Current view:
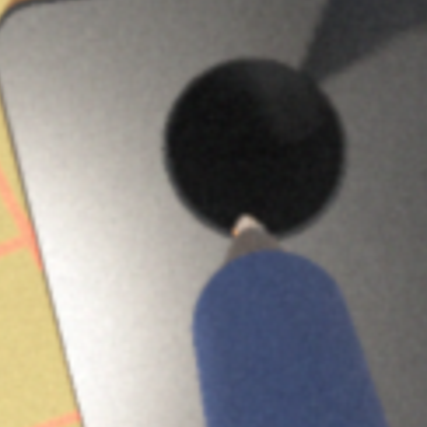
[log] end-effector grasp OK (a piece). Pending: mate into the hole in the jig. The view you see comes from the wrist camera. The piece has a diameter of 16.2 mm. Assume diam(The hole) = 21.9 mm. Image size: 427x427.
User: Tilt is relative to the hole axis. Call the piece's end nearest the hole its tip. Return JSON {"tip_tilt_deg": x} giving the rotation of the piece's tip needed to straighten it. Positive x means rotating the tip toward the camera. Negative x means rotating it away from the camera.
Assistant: {"tip_tilt_deg": 2}
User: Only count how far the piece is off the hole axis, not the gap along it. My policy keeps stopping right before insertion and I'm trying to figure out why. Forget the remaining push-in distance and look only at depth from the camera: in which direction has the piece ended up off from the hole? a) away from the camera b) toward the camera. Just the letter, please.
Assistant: a
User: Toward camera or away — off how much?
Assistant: 1.9 mm away from the camera.
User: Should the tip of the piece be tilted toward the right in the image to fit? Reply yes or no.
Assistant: yes
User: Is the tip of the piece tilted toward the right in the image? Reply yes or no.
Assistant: no
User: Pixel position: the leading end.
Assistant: [246, 224]
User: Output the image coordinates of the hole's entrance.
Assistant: [255, 152]
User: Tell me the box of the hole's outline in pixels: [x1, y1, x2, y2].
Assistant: [167, 62, 342, 238]
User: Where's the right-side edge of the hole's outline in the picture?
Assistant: [341, 167]
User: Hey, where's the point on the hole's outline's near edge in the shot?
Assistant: [267, 64]
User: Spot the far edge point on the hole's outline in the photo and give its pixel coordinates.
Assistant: [244, 237]
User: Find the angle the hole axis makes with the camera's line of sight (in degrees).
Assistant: 17
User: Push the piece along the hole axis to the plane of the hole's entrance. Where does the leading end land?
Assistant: [253, 167]
